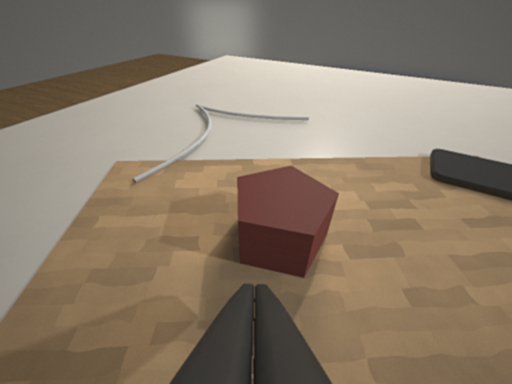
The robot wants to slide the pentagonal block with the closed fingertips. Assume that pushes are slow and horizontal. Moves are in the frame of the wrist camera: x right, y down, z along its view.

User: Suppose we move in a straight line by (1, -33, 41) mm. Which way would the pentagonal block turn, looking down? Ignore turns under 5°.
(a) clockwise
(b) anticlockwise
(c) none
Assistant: a

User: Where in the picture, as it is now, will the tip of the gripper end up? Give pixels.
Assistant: (257, 223)

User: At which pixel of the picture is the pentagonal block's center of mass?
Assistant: (281, 217)
